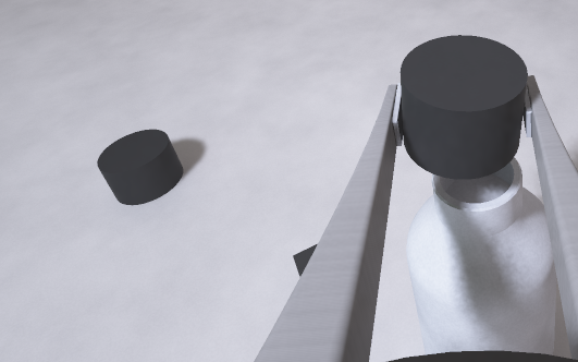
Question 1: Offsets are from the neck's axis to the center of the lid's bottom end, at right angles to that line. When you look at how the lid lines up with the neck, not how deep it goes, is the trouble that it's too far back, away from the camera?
No
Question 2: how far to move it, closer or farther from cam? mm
farther, 3 mm
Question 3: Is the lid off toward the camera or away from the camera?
toward the camera
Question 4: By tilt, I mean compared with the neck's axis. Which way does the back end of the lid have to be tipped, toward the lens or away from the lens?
Away from the lens
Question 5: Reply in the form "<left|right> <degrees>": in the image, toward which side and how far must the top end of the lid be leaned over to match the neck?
left 6
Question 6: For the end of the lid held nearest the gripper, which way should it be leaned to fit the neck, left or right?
left
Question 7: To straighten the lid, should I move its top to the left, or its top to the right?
Top to the left
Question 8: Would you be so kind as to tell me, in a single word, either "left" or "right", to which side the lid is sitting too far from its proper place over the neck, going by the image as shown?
left
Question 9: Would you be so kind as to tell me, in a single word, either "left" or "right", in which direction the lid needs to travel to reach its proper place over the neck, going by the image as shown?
right
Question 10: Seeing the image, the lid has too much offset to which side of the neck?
The left
